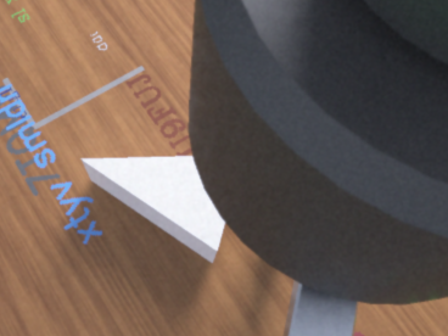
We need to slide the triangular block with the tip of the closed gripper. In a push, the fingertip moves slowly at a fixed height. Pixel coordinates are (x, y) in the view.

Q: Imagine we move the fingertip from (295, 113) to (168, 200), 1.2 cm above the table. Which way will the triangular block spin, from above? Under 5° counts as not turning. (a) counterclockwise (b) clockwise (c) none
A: b
